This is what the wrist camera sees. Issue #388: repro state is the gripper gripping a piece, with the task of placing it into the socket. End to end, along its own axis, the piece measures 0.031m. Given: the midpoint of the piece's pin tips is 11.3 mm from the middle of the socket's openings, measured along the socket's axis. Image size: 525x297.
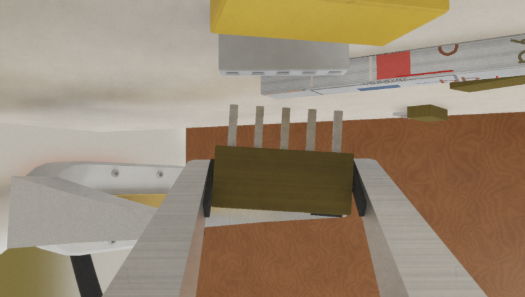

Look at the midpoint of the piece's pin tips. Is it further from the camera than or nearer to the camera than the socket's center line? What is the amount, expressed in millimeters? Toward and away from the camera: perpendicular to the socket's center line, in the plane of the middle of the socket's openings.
nearer, 2.3 mm
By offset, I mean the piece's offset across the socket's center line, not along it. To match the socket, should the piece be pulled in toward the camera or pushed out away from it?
Pushed out
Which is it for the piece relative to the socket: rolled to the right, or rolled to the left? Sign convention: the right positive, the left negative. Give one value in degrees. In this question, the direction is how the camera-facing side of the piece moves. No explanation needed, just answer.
0
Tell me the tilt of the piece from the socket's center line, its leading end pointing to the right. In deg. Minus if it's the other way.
4
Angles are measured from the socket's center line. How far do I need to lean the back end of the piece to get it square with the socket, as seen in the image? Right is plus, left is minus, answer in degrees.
4°
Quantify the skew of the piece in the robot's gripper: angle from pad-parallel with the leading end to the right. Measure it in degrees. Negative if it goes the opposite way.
4
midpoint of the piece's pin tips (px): [286, 107]
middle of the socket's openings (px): [283, 73]
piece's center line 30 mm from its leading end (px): [280, 205]
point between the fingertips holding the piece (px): [281, 164]
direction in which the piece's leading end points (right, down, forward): [0.06, -1.00, 0.03]
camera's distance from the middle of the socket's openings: 12.8 cm
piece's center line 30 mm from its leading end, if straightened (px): [287, 206]
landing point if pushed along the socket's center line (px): [285, 71]
